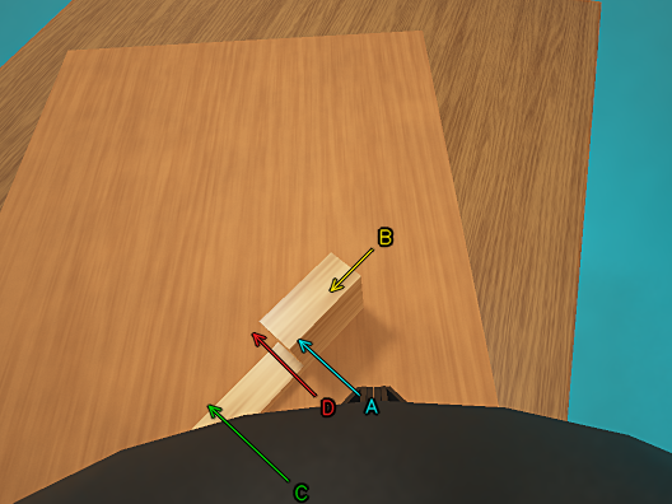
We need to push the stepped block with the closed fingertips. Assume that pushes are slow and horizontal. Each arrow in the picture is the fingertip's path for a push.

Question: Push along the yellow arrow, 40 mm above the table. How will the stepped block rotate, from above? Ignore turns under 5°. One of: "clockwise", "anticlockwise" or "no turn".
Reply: no turn
